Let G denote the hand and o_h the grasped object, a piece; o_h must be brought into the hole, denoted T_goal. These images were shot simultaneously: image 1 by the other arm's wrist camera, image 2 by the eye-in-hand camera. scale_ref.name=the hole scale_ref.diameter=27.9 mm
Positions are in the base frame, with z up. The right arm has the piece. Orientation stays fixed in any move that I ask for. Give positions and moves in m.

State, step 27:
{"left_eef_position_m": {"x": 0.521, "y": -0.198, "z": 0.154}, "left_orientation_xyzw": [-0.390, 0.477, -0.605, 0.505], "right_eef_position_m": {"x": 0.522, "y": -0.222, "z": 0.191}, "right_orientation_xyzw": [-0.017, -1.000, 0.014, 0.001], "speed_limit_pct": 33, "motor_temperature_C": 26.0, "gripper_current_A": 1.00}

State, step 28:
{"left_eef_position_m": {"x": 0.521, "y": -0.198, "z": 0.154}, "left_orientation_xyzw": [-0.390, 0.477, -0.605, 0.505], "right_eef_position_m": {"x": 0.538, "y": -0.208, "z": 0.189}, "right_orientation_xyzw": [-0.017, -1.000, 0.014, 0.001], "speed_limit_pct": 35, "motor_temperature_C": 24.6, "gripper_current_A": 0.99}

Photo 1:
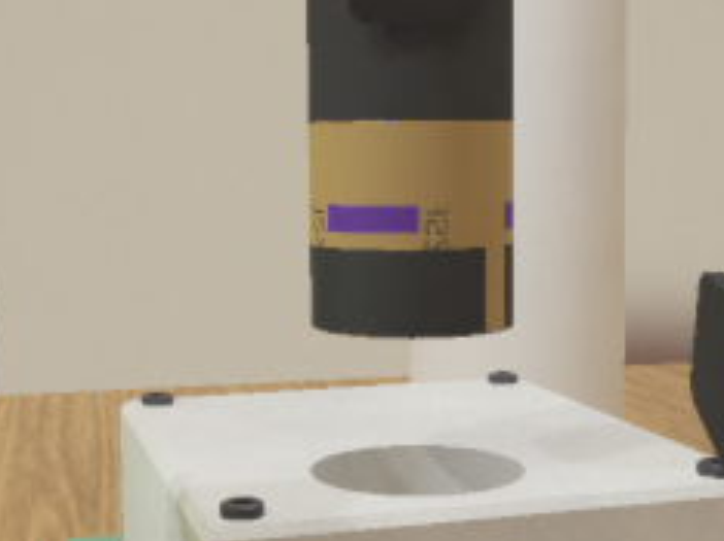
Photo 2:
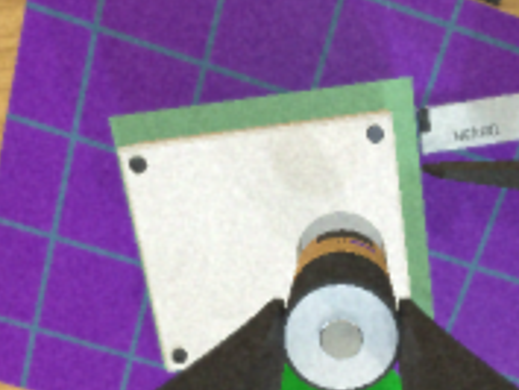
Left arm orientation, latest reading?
[-0.390, 0.477, -0.605, 0.505]

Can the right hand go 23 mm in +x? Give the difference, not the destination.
{"x": 0.023, "y": 0.000, "z": 0.000}
